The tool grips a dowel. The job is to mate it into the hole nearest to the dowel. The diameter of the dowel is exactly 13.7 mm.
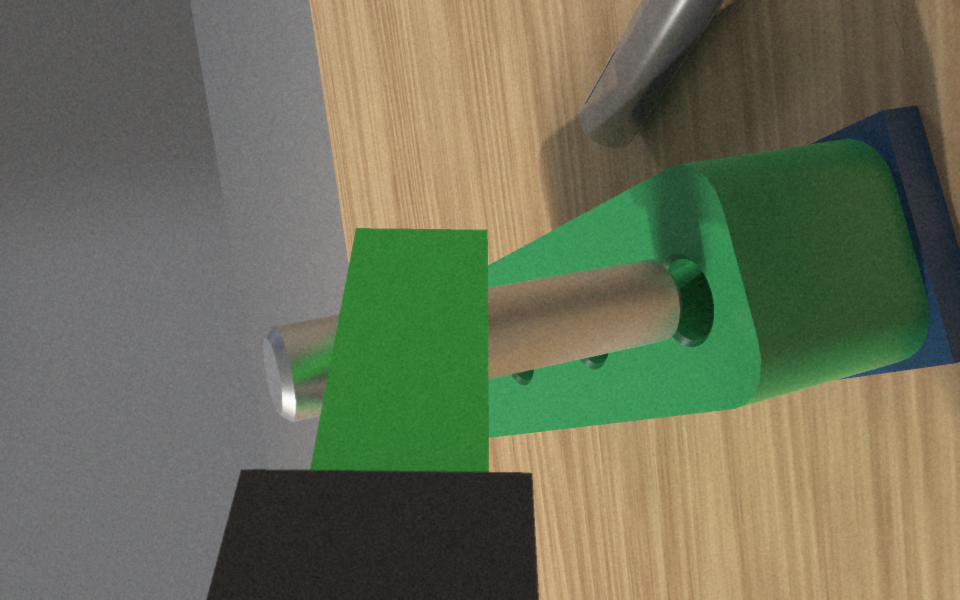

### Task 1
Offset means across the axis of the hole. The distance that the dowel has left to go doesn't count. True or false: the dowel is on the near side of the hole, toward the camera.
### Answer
True
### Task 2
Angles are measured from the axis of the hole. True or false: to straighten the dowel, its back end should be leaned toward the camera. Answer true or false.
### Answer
true
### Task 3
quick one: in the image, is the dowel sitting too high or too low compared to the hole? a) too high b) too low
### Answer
a
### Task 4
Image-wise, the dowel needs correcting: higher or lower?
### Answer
Lower
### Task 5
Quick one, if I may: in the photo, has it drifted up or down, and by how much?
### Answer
Up, 1.1 mm
